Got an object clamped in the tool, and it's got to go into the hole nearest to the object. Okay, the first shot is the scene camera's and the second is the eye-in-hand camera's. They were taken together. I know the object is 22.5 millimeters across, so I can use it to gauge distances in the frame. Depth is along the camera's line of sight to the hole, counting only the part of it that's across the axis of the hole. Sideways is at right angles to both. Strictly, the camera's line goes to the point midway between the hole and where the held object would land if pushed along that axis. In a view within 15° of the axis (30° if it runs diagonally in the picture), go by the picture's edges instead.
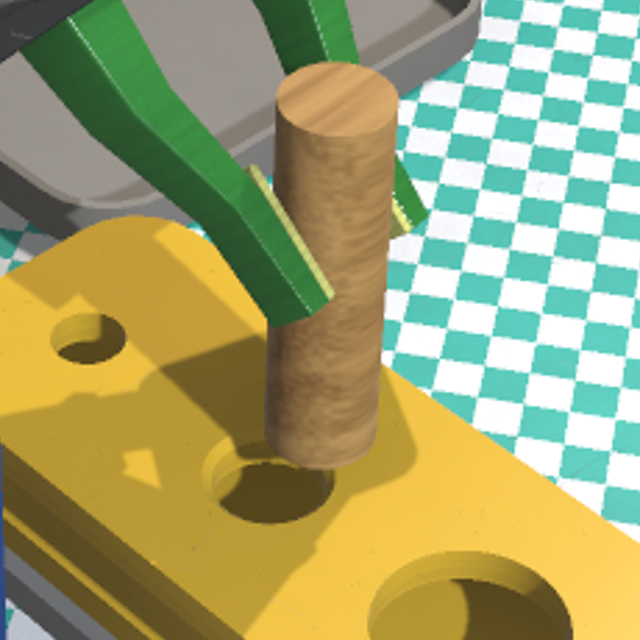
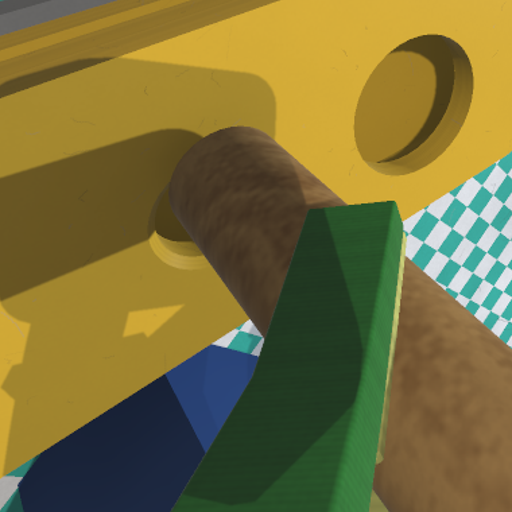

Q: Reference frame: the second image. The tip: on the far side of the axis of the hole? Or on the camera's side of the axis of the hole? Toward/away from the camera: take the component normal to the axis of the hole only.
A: camera's side
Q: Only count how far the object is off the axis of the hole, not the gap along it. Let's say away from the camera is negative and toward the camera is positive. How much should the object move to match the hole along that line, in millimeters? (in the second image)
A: -9.9 mm
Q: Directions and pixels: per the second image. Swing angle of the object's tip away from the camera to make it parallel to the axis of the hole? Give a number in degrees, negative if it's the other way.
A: 0
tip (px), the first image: (320, 428)
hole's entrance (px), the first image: (268, 474)
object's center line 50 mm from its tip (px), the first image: (330, 235)
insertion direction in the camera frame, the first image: [-0.05, 0.84, 0.55]
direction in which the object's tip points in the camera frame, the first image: [-0.05, 0.84, 0.55]
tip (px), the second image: (228, 179)
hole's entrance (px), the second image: (215, 212)
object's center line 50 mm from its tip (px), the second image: (375, 340)
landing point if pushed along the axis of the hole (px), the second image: (214, 163)
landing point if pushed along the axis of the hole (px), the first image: (318, 454)
